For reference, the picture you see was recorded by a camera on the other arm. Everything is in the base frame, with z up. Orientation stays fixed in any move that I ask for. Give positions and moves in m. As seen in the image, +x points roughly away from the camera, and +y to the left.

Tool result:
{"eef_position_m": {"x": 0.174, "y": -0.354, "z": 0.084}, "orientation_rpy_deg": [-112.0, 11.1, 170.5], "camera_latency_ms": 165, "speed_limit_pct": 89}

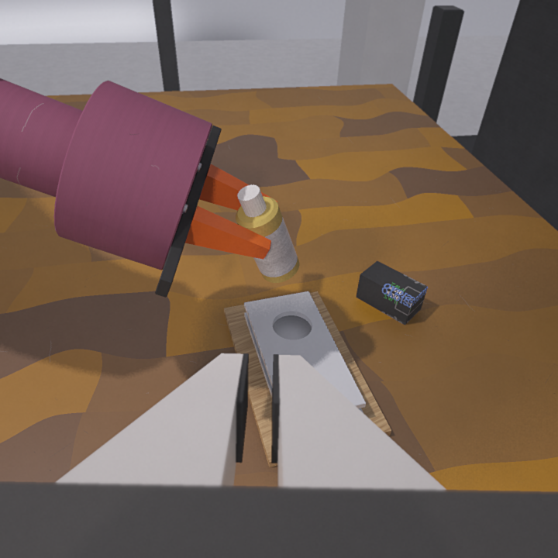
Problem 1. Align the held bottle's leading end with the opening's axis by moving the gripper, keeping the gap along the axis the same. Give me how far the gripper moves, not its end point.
{"x": 0.006, "y": -0.010, "z": 0.000}
